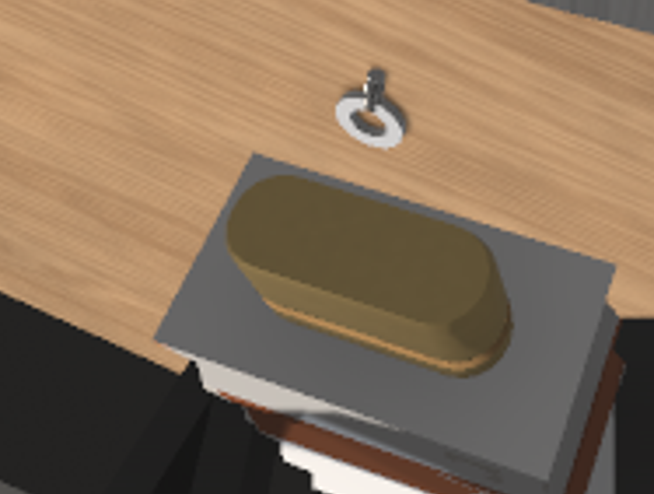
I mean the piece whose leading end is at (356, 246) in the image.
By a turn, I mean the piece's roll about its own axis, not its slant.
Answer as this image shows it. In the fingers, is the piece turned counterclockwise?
No

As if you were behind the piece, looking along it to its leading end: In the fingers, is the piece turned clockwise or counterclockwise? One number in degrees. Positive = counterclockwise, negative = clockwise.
18.8
